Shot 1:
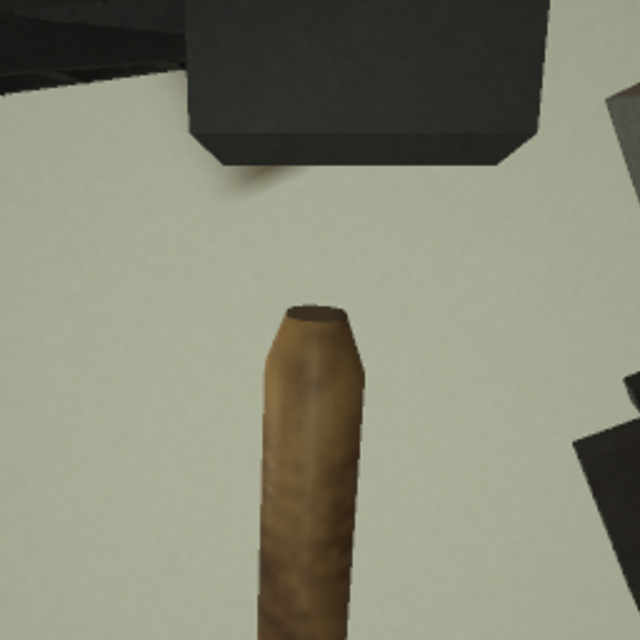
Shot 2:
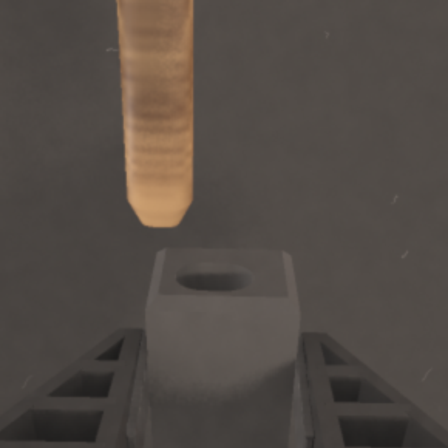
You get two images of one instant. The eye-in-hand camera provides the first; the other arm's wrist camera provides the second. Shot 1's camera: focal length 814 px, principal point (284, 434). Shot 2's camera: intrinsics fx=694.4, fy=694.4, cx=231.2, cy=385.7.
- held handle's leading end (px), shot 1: (316, 313)
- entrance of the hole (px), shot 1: (322, 164)
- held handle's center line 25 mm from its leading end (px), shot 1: (302, 610)
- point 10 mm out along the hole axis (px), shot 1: (320, 290)
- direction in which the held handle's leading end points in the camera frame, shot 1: [0.04, -0.94, -0.33]
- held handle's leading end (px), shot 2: (160, 221)
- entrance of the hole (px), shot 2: (214, 276)
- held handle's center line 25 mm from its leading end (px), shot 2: (156, 61)
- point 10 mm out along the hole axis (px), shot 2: (215, 223)
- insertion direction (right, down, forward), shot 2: [-0.03, 0.81, 0.58]
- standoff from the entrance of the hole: 10.3 mm
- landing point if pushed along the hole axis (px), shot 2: (162, 276)
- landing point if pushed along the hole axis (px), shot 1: (318, 165)
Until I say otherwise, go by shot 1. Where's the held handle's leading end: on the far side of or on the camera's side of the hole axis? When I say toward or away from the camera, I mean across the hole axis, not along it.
camera's side
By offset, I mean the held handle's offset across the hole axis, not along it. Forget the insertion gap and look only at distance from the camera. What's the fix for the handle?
Move it away from the camera.
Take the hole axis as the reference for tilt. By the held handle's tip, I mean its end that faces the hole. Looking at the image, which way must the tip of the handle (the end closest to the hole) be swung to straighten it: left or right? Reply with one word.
left
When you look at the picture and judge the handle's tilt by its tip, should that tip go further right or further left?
The tip should go further left.
